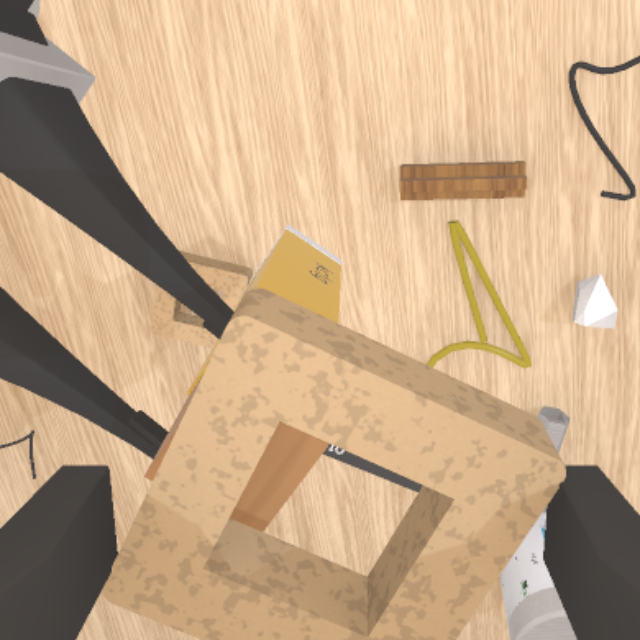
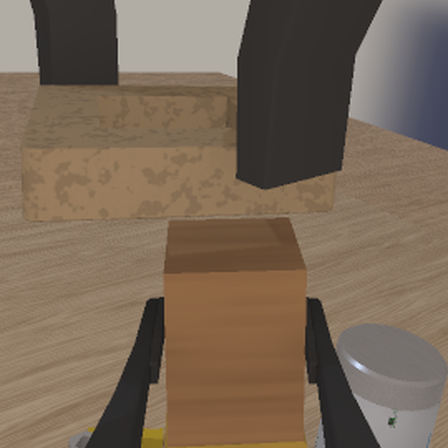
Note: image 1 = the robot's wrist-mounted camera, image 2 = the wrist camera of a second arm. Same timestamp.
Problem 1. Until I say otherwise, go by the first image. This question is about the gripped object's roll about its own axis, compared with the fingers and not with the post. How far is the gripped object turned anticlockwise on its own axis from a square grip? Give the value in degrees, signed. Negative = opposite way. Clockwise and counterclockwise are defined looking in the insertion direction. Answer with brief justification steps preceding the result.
Across its leading end, its midline runs from x=184, y=419 to x=468, y=543
Square in the fingers, that would run from x=173, y=481 to x=488, y=484
So it's rolled about 26° clockwise
So: -26
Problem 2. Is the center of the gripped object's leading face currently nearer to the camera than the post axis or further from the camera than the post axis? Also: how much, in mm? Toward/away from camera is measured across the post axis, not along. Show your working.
The first image: leading end at x=330, y=483, post at x=235, y=461
The second image: leading end at x=169, y=170, post at x=232, y=243
Let g be the gap along the axis, d the offset away from the first image's camera, and s the offset to the right in the first image
s ≈ 16.9 mm
In the first image it looks -0.8 mm out along the axis: 0.55 g + 0.83 d - 0.11 s = -0.8
In the second image it looks 14.4 mm out along the axis: 0.92 g + 0.18 d + 0.35 s = 14.4
Solving: g = 10.3 mm, d = -5.6 mm
So: Nearer, 5.6 mm
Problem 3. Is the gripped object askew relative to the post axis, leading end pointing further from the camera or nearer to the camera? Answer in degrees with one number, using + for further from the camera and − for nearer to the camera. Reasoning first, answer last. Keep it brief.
Leading end at x=330, y=483
10 mm back along its center line: x=326, y=524
If it were straight, that would be at x=328, y=522
The difference has a component of 2.6 px further from the camera
At about 5.86 px/mm, that's 2.6 / 5.86 = 0.4 mm
Its rear end leans asin(0.4 / 10) = 2° that way, so its leading end points nearer to the camera
So: -2
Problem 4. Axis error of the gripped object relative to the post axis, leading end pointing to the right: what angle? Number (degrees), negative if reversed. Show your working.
Leading end at x=330, y=483
10 mm back along its center line: x=326, y=524
If it were straight, that would be at x=328, y=522
The difference has a component of 1.0 px to the left
At about 6.61 px/mm, that's 1.0 / 6.61 = 0.2 mm
Its rear end leans asin(0.2 / 10) = 1° that way, so its leading end points to the right
So: 1
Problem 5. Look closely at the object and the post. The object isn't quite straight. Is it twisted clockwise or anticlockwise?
anticlockwise
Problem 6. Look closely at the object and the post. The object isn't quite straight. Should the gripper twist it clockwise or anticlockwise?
clockwise
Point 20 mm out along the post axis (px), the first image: x=212, y=534
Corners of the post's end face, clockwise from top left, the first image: x=214, y=375, x=328, y=446, x=255, y=542, x=143, y=476
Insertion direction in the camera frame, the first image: [-0.01, -0.22, 0.98]
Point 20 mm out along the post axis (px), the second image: x=231, y=139
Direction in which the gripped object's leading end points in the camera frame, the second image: [-0.05, 0.98, 0.21]
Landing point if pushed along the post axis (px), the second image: x=170, y=218
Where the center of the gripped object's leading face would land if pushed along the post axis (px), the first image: x=331, y=449
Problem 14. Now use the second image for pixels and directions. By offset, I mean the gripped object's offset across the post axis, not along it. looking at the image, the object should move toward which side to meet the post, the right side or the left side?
the right side
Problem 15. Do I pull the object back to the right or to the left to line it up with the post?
right
